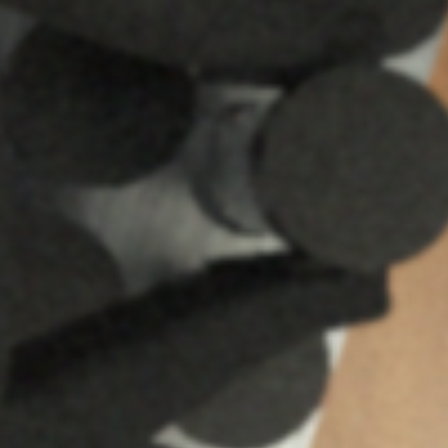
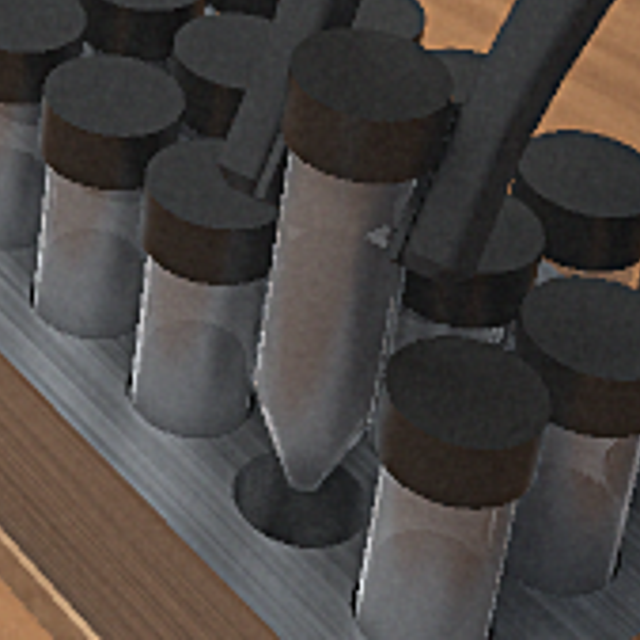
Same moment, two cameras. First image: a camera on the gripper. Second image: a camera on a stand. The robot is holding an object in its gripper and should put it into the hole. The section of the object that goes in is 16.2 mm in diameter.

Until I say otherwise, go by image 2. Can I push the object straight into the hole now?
Yes. It's lined up and straight, so slide it straight in.
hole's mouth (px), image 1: (255, 169)
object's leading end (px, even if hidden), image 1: (256, 170)
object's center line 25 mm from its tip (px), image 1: (293, 169)
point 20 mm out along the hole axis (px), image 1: (283, 168)
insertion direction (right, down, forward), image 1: [-0.38, -0.06, 0.92]
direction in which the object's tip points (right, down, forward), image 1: [-0.38, -0.06, 0.92]
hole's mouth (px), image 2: (300, 498)
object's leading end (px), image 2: (303, 480)
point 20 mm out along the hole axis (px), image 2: (320, 375)
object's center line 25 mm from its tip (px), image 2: (329, 325)
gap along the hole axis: 2.6 mm
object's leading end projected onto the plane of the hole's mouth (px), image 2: (300, 495)
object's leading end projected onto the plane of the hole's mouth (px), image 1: (252, 170)
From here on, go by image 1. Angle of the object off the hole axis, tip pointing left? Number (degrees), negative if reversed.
0
